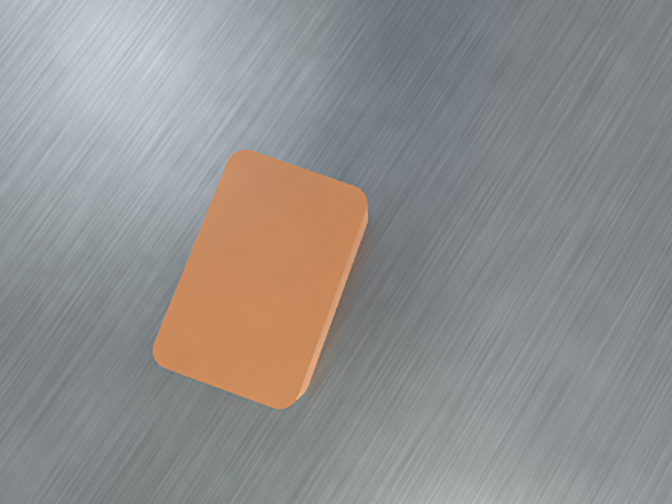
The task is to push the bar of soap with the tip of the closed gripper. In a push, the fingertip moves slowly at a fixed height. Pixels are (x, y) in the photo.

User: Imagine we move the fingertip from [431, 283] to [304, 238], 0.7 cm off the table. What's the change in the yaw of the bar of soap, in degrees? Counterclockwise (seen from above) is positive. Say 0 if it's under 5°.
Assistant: 31
